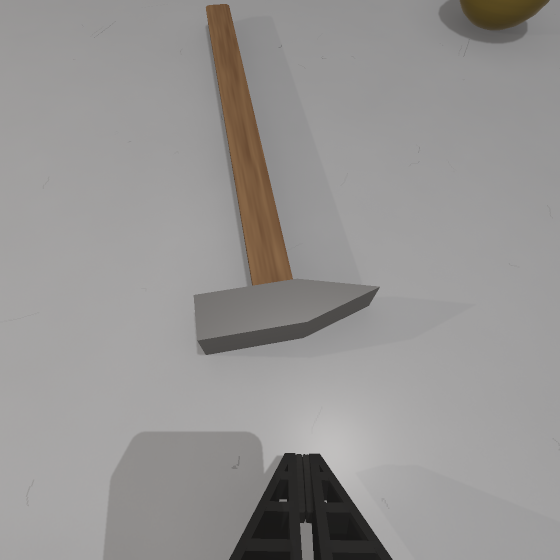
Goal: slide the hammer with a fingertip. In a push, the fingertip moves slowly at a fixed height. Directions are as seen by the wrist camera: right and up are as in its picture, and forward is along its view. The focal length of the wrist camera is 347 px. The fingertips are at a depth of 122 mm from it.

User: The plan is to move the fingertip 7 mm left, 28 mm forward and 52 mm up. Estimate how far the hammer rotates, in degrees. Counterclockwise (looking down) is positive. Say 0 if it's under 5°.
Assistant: 0
